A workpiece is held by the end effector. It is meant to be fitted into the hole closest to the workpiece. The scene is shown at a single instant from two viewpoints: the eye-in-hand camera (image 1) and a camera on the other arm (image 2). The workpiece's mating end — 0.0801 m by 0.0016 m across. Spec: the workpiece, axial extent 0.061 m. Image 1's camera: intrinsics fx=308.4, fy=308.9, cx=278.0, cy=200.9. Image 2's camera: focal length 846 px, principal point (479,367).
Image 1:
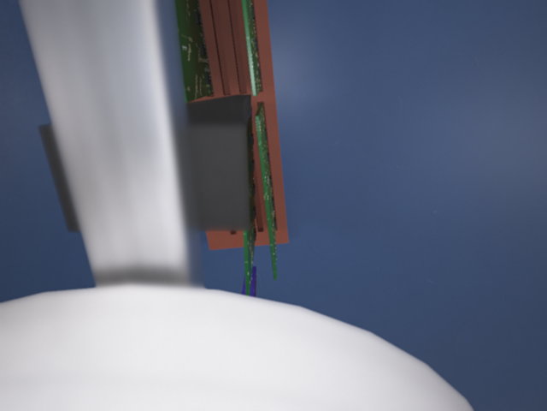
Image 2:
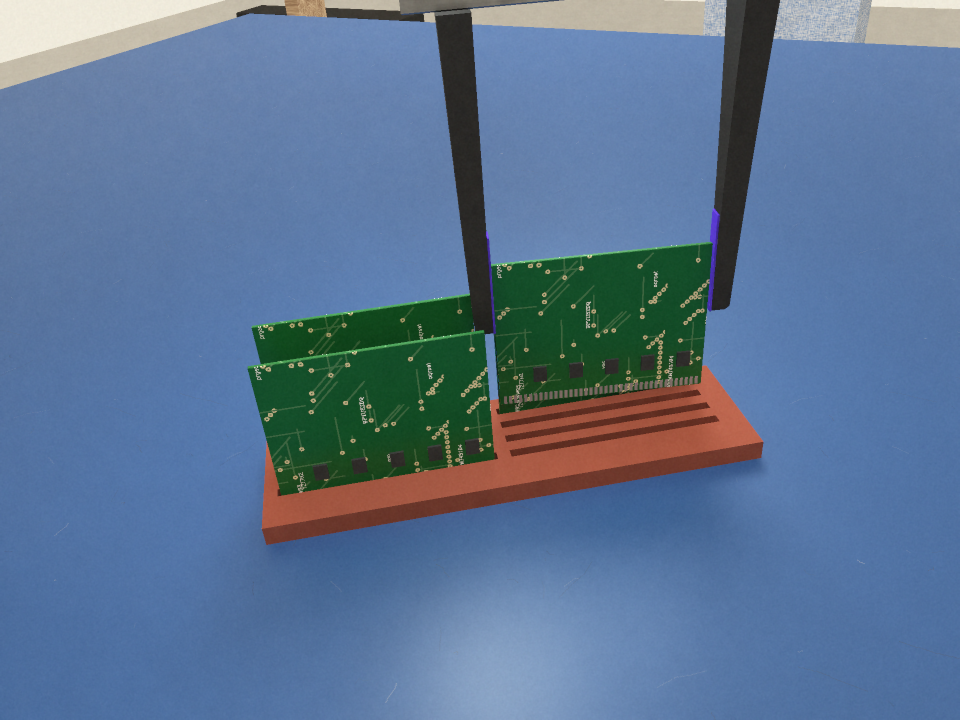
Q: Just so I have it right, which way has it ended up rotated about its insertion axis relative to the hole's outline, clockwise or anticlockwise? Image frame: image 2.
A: Clockwise
